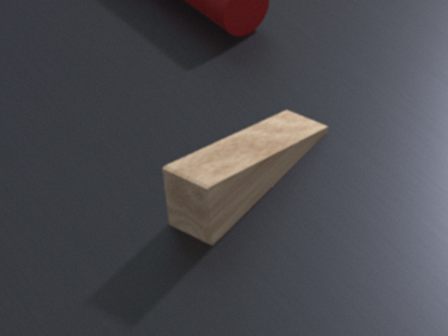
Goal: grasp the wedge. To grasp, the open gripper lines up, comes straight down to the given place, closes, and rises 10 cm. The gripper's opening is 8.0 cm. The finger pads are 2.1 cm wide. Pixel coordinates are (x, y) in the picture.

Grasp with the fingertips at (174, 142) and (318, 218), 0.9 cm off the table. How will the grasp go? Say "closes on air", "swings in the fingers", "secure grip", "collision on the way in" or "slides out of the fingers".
secure grip
